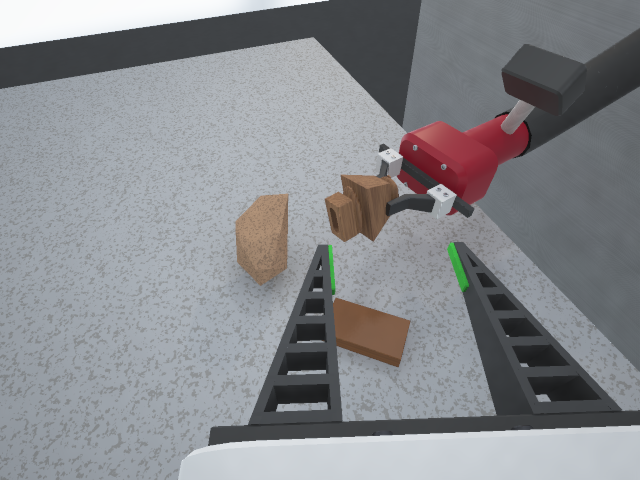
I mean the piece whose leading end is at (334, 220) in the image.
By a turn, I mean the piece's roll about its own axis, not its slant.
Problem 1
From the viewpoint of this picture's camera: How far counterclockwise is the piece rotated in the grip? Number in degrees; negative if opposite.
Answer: 14
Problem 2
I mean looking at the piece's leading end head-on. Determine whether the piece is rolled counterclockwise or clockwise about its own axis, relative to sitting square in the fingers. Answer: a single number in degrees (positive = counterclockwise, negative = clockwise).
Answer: 14
